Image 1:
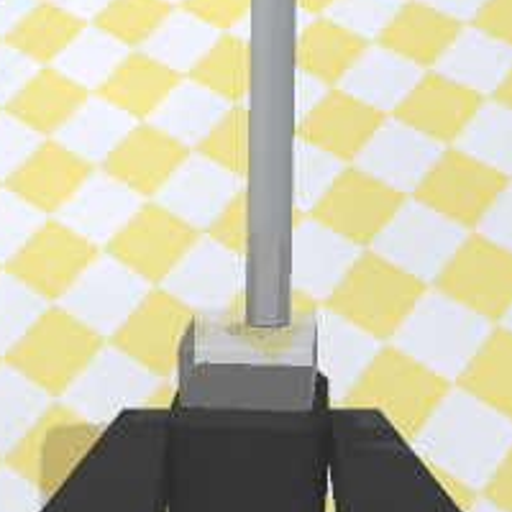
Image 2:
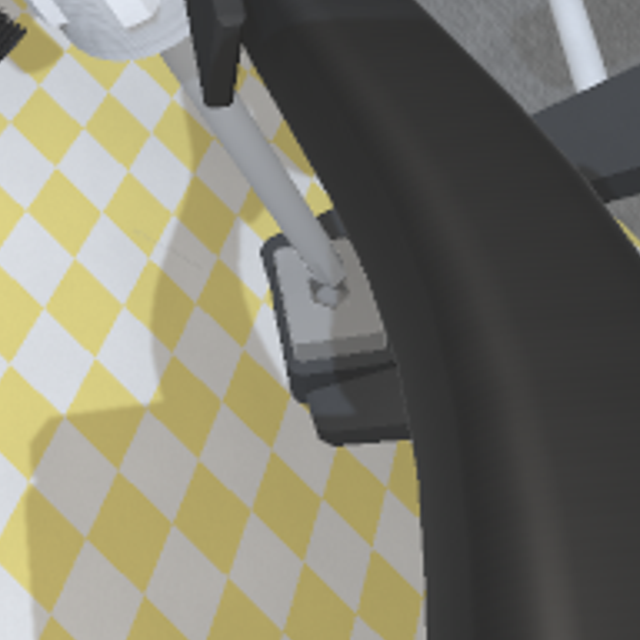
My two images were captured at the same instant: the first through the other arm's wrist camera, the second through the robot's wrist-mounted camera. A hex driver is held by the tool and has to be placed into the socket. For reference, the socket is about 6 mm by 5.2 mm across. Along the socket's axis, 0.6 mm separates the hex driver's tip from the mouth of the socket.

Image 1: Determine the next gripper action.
Swing the hex driver's rear end 13° to the near side, pivoting on its tip. Move the hex driver 2 mm left and 1 mm to the far side. Then slide it straight in.
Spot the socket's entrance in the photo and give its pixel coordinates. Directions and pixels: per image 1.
(250, 327)
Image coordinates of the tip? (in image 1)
(267, 325)
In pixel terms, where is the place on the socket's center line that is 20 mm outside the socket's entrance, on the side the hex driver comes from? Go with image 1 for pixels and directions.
(249, 159)
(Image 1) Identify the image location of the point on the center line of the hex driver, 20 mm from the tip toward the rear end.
(270, 153)
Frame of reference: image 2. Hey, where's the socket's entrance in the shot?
(328, 287)
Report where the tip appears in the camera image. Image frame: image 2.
(330, 271)
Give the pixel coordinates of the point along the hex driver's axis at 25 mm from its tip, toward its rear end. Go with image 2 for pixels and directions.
(285, 204)
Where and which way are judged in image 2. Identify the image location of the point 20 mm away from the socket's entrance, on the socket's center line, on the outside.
(323, 229)
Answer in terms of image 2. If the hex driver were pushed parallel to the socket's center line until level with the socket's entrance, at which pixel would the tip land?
(330, 273)
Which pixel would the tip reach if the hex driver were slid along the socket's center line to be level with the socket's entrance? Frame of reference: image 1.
(267, 330)
